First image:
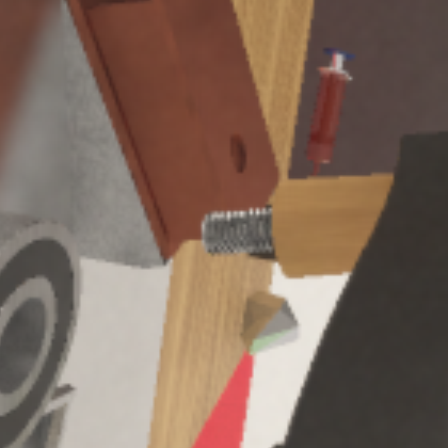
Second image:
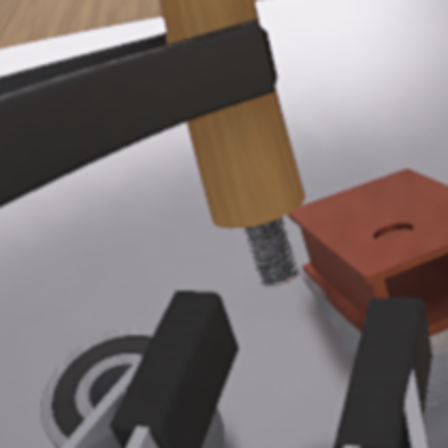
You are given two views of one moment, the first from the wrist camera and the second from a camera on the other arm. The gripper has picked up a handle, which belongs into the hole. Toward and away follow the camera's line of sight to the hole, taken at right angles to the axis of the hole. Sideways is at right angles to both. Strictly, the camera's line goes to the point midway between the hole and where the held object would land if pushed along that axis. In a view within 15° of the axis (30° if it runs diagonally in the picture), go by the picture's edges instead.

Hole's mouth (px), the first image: (238, 152)
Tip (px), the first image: (209, 234)
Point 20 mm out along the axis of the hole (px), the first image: (312, 144)
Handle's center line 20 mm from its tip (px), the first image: (296, 228)
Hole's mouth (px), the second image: (393, 231)
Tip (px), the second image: (279, 277)
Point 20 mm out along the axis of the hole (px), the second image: (375, 157)
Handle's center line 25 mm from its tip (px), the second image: (251, 179)
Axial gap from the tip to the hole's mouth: 1.5 mm
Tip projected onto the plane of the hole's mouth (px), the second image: (281, 283)
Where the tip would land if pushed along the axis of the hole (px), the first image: (203, 234)

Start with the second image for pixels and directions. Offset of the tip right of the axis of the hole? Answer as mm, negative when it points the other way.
-30.2

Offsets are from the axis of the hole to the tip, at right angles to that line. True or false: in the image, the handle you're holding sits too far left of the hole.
True

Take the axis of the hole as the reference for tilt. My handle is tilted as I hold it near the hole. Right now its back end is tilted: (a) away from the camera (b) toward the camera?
b

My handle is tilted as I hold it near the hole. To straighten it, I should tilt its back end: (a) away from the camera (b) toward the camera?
a

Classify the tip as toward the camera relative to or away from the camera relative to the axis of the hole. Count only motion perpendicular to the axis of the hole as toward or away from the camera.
Toward

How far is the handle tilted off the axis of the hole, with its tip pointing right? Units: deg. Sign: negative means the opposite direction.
-1

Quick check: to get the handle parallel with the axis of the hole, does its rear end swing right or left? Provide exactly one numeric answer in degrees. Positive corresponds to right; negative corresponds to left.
-1

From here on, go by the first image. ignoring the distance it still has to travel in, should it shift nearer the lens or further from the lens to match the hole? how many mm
further from the lens, 27.1 mm

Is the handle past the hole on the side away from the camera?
No

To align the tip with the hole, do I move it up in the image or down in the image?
Up

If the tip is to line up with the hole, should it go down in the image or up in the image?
Up
